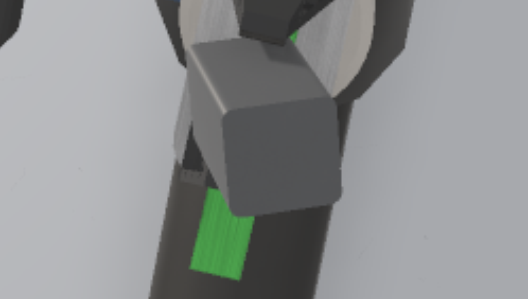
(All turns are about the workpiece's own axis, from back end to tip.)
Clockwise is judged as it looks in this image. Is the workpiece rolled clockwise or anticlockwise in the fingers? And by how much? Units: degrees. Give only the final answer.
anticlockwise, 18°
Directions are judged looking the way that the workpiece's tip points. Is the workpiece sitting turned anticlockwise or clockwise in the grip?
clockwise
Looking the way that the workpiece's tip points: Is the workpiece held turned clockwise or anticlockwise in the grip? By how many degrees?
clockwise, 18°
